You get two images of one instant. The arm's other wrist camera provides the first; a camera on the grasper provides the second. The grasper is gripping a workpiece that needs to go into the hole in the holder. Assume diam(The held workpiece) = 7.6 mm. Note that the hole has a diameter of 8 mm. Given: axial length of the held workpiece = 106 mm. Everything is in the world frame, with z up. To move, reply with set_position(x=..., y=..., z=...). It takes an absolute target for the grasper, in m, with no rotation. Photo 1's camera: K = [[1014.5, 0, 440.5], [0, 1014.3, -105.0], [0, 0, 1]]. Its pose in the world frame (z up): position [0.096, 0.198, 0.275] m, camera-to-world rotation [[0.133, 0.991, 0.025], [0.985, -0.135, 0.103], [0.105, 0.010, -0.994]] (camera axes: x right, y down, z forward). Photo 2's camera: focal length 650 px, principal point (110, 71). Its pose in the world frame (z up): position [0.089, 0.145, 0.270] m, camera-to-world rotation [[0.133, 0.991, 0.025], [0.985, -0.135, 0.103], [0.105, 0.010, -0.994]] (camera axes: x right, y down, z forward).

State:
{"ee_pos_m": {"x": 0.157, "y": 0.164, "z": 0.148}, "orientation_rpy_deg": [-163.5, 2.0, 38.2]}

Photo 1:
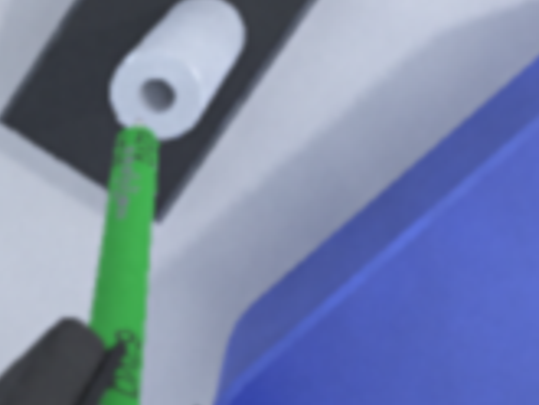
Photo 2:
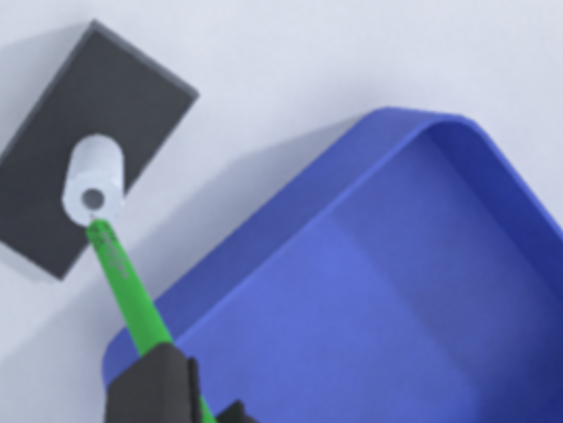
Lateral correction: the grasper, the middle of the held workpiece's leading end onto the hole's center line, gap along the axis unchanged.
set_position(x=0.157, y=0.164, z=0.148)
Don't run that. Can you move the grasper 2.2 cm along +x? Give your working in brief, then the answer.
Now at {"x": 0.157, "y": 0.164, "z": 0.148}
Move by {"x": 0.022, "y": 0.000, "z": 0.000}
x: 0.157 + 0.022 = 0.179
y: 0.164 + 0.000 = 0.164
z: 0.148 + 0.000 = 0.148
Answer: set_position(x=0.179, y=0.164, z=0.148)
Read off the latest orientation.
[-163.5, 2.0, 38.2]
